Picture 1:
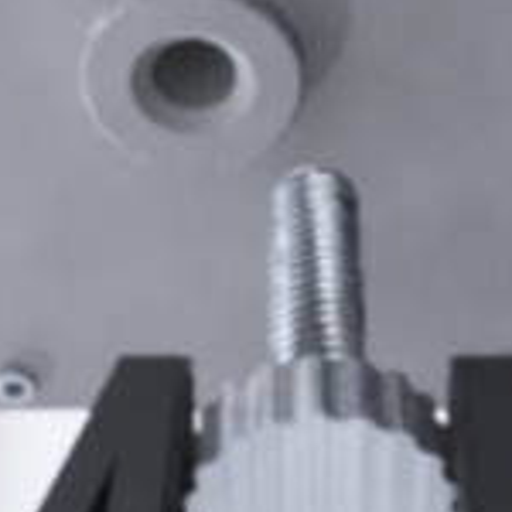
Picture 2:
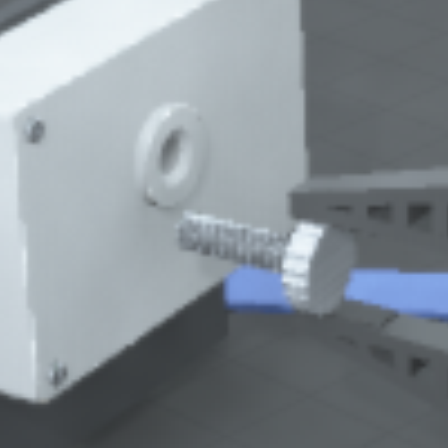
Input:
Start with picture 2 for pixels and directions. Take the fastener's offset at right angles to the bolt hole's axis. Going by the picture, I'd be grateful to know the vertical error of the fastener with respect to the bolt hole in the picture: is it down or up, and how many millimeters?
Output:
Down, 13.9 mm

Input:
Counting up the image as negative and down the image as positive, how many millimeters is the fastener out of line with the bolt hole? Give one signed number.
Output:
+13.9 mm

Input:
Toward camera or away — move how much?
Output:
1.0 mm away from the camera.
